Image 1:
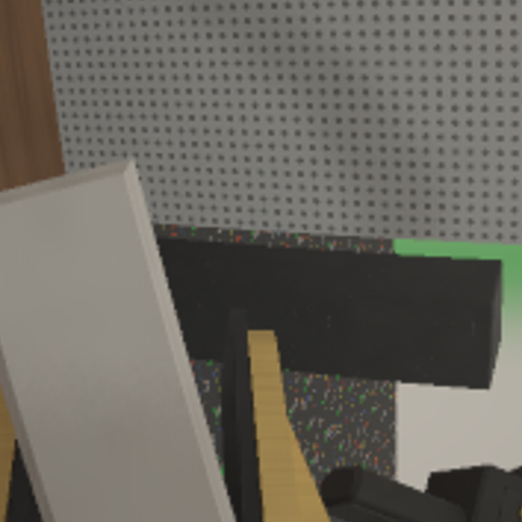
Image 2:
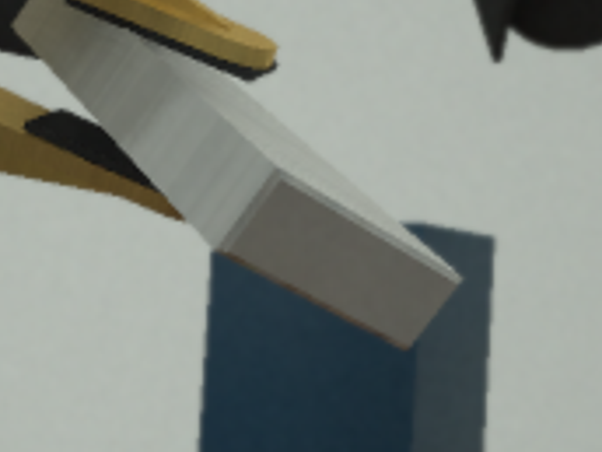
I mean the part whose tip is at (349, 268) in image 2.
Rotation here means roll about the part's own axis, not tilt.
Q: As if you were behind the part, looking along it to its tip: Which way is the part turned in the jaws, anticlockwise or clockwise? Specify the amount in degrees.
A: anticlockwise, 17°
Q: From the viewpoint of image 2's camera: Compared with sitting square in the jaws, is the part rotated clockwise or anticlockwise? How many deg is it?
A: clockwise, 17°
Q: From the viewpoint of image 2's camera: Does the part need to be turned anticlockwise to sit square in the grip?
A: yes
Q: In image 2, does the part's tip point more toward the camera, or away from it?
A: toward
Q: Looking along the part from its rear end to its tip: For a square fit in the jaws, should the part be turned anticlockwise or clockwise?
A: clockwise
